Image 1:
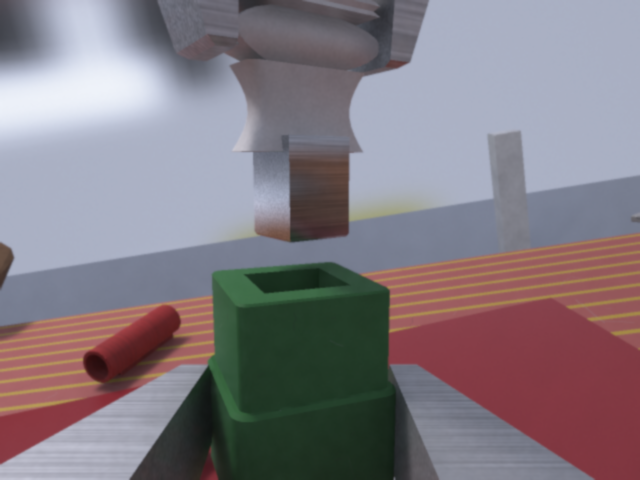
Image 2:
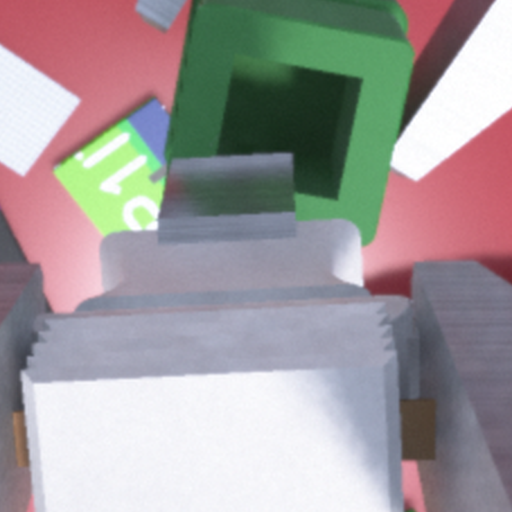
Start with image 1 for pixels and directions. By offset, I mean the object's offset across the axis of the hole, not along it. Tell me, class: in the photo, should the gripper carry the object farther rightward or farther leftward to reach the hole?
It should carry it farther leftward.
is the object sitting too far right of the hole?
yes
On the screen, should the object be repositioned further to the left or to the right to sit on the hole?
It should be repositioned further to the left.
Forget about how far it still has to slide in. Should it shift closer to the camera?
Yes
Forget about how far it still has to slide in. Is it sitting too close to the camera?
No
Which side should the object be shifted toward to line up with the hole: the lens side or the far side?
the lens side
